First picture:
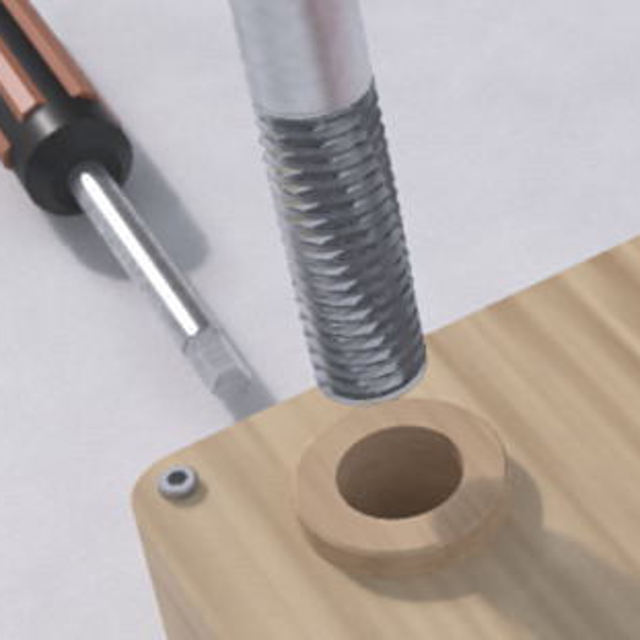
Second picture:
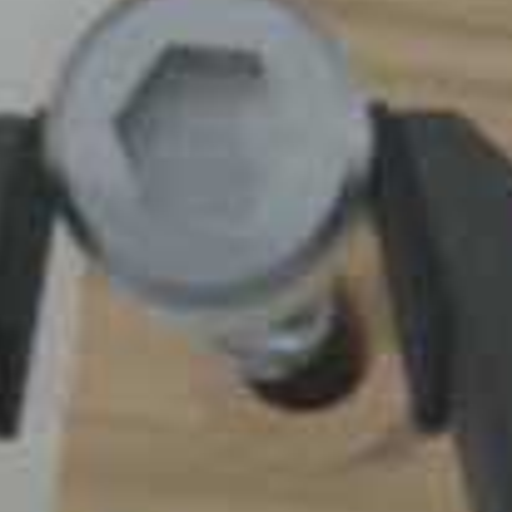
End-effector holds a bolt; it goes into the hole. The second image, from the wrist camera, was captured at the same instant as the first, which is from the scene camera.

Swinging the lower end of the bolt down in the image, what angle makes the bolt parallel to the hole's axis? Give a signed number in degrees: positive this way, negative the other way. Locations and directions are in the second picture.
0
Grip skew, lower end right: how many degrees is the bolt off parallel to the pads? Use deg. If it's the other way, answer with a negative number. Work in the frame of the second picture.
4
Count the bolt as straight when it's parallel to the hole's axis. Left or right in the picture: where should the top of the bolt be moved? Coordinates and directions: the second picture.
Right
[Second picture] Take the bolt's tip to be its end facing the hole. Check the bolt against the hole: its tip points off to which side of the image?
Right
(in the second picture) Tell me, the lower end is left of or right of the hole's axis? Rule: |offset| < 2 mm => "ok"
left
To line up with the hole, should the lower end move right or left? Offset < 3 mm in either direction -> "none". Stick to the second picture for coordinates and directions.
right
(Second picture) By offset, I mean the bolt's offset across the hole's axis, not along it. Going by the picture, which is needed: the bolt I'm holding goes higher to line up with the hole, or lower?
lower
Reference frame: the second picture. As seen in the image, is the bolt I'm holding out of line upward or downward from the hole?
upward
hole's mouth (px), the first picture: (400, 471)
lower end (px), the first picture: (372, 371)
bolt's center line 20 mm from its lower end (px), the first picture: (339, 214)
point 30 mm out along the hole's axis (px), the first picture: (365, 253)
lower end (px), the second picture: (263, 306)
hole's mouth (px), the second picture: (302, 332)
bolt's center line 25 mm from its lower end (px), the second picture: (247, 259)
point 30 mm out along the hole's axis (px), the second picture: (320, 282)
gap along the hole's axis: 11.1 mm
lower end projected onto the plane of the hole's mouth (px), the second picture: (259, 323)
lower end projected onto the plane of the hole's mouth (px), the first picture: (384, 448)
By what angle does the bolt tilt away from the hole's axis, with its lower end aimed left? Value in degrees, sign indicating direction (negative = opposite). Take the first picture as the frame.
-2
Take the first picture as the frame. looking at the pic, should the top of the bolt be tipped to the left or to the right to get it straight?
right
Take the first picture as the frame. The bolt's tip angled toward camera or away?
toward
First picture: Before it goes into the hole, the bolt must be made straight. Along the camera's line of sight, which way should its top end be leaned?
Toward the camera
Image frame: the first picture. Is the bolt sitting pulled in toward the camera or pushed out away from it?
Pushed out away from the camera, 3.7 mm.
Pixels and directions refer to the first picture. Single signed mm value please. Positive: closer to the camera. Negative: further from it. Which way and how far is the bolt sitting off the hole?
-3.7
